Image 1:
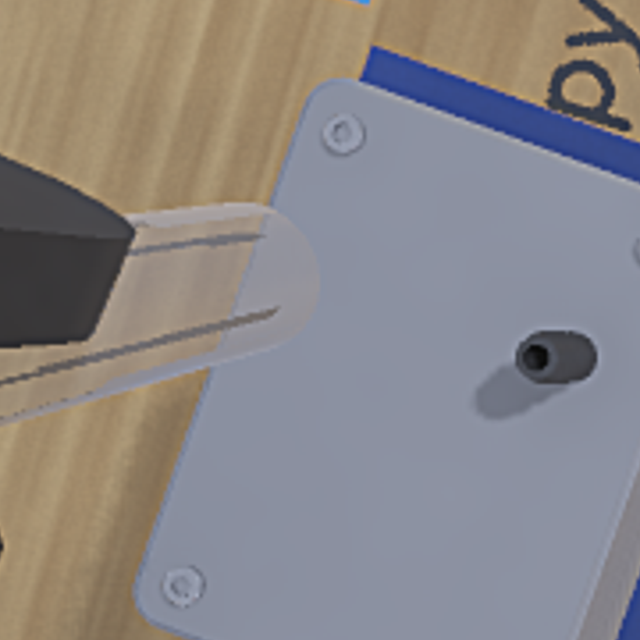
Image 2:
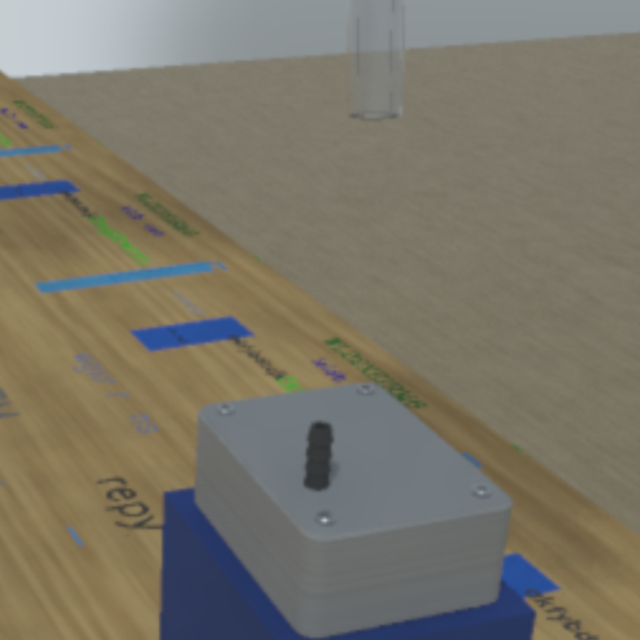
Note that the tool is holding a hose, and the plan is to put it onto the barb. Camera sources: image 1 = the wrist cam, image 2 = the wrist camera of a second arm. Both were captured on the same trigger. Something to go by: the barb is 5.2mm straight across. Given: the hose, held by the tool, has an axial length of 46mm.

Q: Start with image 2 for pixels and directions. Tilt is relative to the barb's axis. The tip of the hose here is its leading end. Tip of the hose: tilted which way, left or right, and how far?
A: 4° to the right

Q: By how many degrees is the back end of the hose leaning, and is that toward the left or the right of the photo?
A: 4°, toward the left.

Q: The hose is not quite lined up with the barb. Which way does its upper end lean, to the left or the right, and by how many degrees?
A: To the left, 4°

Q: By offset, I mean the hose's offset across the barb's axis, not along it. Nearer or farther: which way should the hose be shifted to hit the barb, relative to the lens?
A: Farther

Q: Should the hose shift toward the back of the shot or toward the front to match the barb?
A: Toward the back

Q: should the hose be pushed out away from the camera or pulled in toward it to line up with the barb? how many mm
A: pushed out away from the camera, 3.0 mm

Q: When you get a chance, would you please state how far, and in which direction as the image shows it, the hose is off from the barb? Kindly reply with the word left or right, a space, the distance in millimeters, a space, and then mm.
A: right 4.6 mm

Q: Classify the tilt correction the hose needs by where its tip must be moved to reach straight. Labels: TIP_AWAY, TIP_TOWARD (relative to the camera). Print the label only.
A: TIP_AWAY
